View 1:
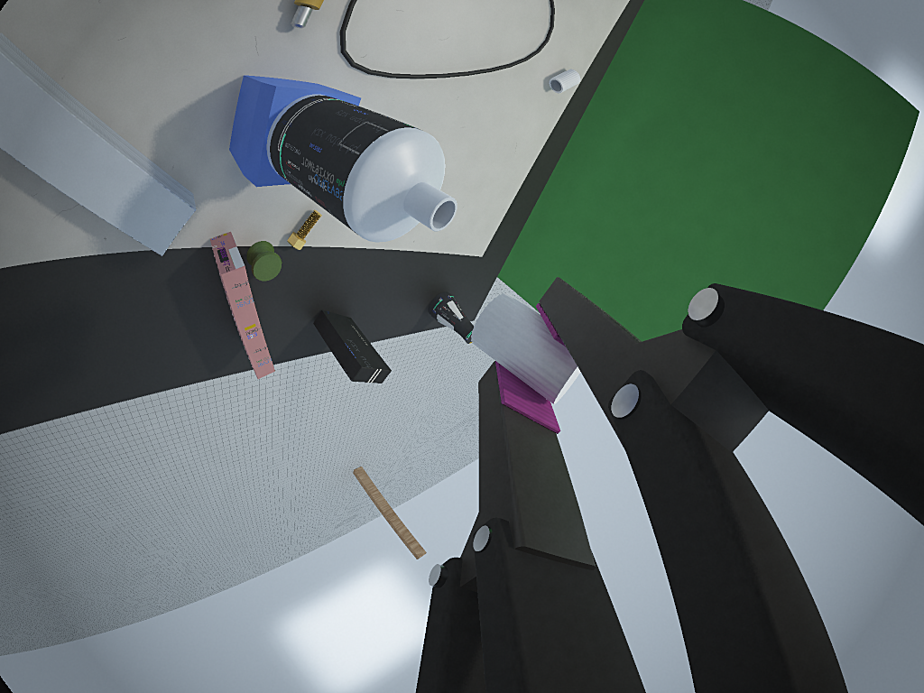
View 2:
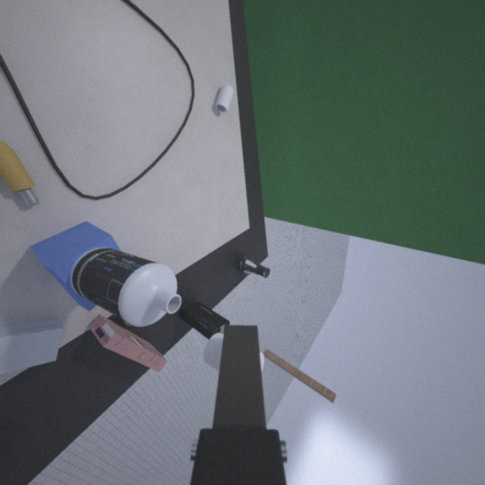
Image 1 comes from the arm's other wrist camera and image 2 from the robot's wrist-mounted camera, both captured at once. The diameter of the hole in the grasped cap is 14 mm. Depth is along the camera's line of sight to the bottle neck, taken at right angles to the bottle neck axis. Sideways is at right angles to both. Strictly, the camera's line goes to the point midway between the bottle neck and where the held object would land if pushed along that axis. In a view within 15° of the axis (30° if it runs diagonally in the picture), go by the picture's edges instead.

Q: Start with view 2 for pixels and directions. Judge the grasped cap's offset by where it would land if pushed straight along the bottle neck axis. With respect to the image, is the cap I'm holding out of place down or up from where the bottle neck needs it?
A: down
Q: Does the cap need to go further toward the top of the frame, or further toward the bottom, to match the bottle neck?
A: Further toward the top
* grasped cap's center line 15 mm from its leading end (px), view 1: (532, 348)
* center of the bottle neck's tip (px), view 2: (174, 304)
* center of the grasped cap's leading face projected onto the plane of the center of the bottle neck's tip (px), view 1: (413, 260)
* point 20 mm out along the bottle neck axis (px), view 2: (197, 314)
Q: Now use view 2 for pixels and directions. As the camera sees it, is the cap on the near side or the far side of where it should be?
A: the far side
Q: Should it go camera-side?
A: Yes.
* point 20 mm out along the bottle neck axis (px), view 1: (492, 245)
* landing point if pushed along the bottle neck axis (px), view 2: (174, 328)
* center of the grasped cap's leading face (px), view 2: (214, 348)
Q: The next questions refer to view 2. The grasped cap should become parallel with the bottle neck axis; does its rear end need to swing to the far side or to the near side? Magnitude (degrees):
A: 5° to the far side
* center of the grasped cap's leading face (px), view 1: (491, 319)
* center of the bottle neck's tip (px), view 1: (444, 214)
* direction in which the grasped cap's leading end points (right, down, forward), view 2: [-0.82, -0.12, 0.56]
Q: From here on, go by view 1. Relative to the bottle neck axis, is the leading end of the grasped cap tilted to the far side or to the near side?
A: far side
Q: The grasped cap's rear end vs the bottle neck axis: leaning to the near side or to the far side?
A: near side
